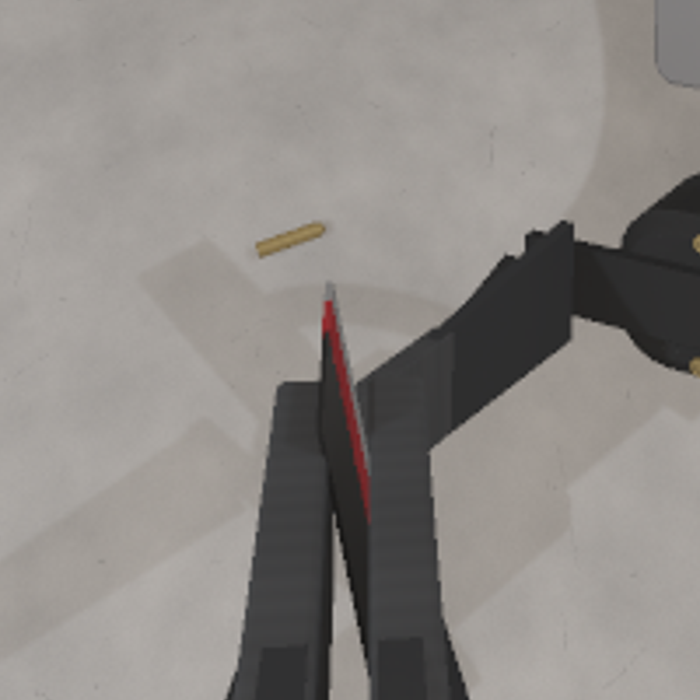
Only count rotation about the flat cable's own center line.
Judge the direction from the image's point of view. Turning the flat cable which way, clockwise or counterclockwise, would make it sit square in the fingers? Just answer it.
Clockwise
